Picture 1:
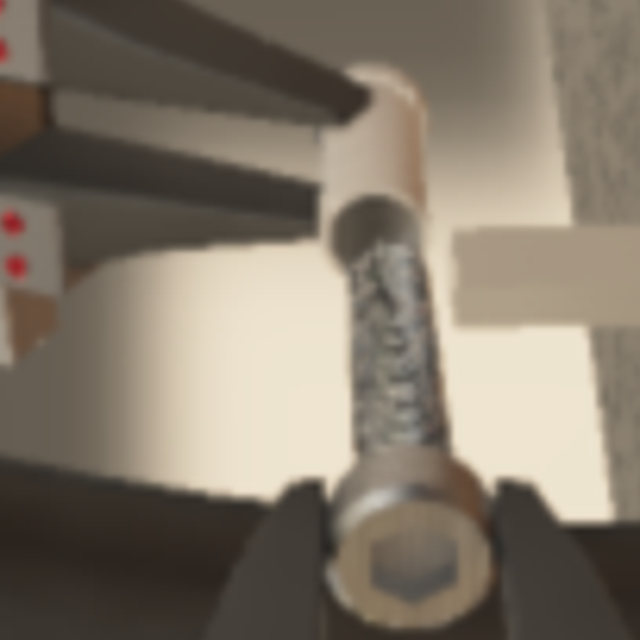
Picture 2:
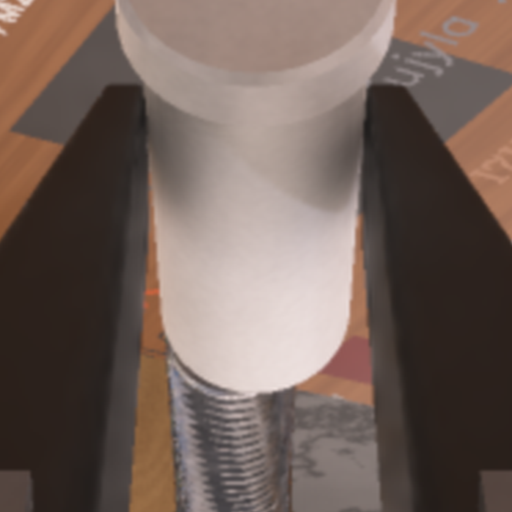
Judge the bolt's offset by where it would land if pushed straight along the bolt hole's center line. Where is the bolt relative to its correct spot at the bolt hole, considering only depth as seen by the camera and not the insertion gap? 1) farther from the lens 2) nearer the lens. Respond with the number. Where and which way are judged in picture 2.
1

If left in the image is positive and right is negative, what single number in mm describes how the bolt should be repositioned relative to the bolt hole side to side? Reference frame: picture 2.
-2.1 mm
